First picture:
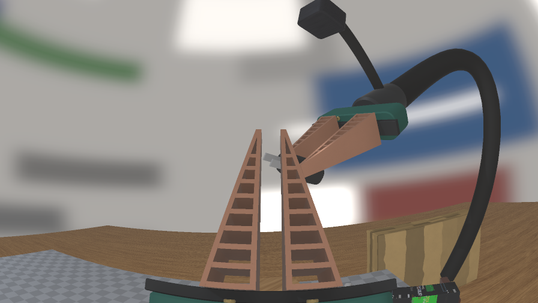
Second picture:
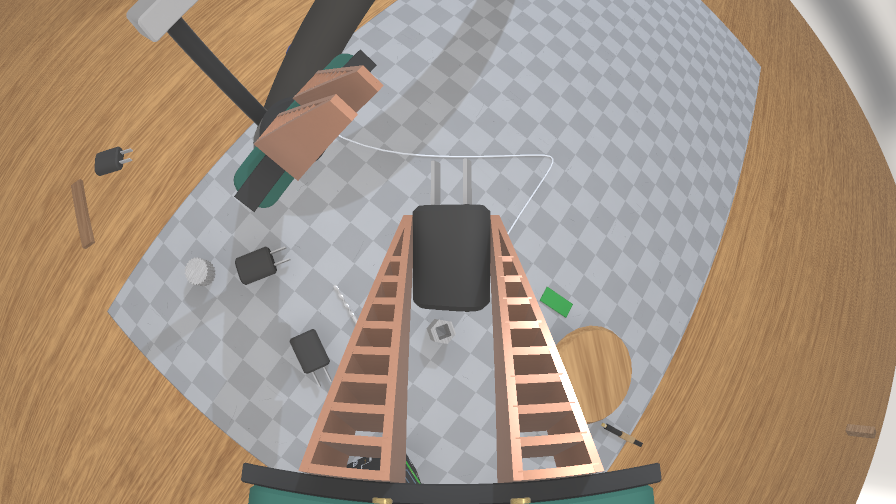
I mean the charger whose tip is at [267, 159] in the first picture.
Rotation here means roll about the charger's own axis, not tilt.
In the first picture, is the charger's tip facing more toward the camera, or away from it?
Toward
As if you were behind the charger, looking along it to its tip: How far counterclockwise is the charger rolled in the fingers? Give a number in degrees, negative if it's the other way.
19
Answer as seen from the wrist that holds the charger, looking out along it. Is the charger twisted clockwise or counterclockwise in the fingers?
Counterclockwise
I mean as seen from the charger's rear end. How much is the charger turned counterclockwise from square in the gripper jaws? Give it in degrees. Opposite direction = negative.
19
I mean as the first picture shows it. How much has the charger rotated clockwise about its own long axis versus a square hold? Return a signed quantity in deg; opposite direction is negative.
19
